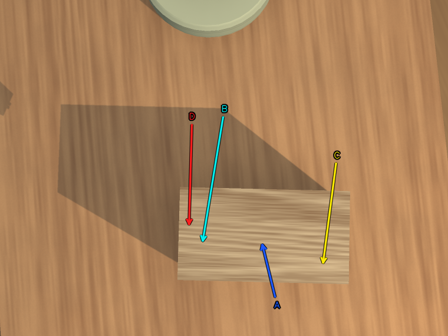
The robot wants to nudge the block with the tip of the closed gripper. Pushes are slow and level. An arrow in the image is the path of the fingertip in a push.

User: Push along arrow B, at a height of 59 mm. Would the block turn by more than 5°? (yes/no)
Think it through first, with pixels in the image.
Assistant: The push goes from (223, 117) to (202, 240).
In the image, it goes mostly down.
The center of mass is at (260, 232).
The push's line passes left of the center of mass.
Pushing down, left of the center of mass, turns it counterclockwise.
Answer: yes
